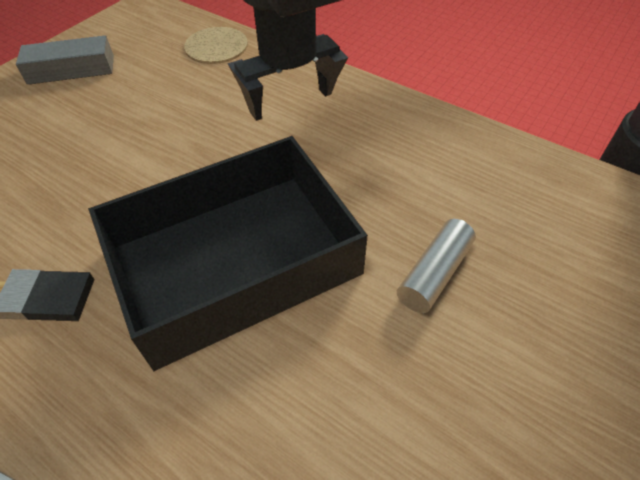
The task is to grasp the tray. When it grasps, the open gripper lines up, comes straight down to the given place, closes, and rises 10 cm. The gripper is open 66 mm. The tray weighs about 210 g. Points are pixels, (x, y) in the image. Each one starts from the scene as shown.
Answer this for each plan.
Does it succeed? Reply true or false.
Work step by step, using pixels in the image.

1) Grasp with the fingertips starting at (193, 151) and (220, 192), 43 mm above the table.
Way in: clear.
The fingers overlap it by 15 mm from their tips.
Width at the pads: 3 mm
Once gripped, the pads press on it head-on.
Weight: about 210 g
Center of mass: (231, 248), 69 mm horizontally from the middle of where it's gripped
The pads can hold that.
Answer: true

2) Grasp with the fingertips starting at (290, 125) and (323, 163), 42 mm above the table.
Way in: clear.
Between the pads: nothing. They close 8 mm to the side of it.
Answer: false

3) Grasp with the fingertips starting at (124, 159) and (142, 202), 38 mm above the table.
Way in: a finger hits the tray at (144, 188).
Answer: false

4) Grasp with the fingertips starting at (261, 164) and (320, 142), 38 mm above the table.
Way in: a finger hits the tray at (257, 148).
Answer: false
